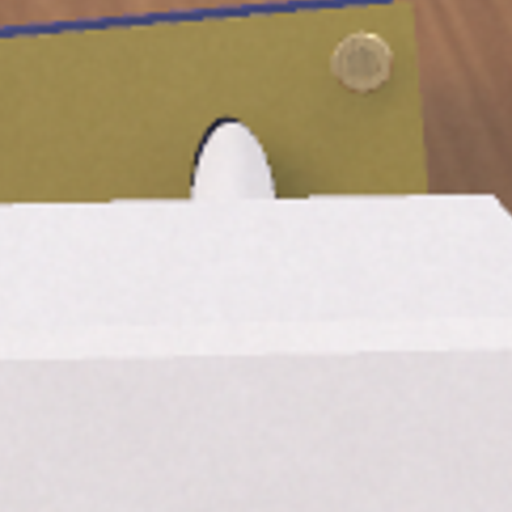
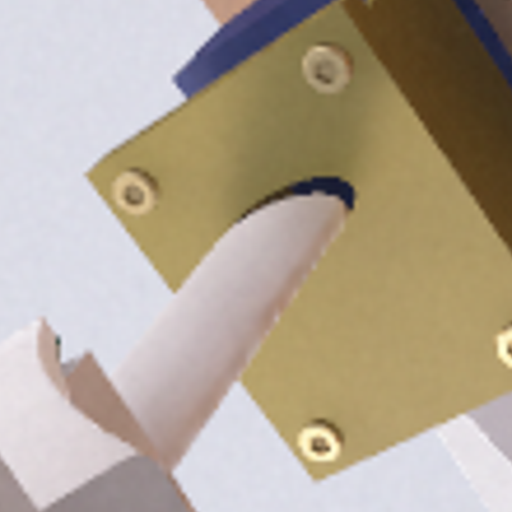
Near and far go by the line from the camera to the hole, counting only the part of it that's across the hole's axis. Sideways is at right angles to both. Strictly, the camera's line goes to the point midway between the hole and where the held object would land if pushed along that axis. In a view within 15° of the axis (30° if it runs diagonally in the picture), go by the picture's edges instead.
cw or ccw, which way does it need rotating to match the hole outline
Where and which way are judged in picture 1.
ccw
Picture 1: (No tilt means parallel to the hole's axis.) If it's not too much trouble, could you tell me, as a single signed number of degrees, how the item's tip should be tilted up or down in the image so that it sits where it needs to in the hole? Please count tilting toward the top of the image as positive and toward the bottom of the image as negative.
-2°
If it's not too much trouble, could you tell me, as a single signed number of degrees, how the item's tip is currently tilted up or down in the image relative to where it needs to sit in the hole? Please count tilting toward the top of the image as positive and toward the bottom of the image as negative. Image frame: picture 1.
+2°
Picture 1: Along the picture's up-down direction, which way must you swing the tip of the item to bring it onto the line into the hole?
Downward
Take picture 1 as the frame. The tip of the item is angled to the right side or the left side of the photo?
It is angled to the left side.
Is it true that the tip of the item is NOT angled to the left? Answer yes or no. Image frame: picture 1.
no
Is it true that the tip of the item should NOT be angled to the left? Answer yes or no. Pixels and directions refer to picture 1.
yes
